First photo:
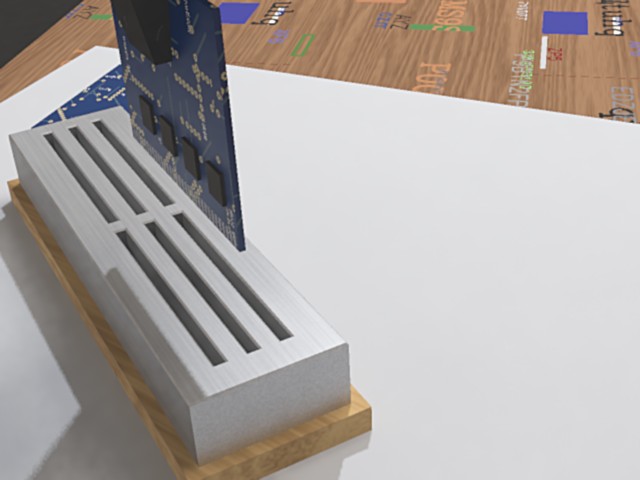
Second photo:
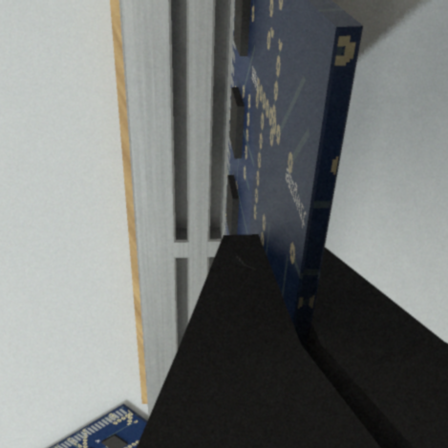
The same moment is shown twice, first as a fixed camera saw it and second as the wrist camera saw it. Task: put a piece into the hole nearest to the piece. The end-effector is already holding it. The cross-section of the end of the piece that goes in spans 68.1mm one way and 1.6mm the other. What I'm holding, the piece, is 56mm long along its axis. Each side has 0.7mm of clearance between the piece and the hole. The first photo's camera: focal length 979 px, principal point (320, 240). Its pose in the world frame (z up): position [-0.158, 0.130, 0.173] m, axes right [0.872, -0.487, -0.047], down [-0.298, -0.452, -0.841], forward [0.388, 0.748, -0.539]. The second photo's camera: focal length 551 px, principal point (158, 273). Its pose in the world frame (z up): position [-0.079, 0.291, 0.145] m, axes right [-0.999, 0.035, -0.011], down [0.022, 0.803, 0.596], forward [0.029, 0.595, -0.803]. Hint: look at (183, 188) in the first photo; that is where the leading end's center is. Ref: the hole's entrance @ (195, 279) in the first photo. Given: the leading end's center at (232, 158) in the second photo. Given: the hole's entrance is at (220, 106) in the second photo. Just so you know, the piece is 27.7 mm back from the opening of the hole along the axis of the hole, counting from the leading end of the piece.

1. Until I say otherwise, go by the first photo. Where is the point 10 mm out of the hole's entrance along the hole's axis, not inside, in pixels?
(191, 247)
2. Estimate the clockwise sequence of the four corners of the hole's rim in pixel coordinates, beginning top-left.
(143, 222), (153, 219), (259, 348), (247, 352)
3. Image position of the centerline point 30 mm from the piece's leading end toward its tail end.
(167, 75)
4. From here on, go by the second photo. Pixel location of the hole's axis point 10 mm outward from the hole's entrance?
(223, 123)
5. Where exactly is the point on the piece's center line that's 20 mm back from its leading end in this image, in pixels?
(245, 216)
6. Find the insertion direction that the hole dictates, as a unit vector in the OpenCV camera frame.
[0.01, -0.60, 0.80]
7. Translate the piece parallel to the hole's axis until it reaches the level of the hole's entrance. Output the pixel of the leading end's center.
(219, 103)
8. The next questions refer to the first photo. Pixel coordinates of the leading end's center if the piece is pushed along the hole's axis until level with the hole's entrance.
(196, 280)
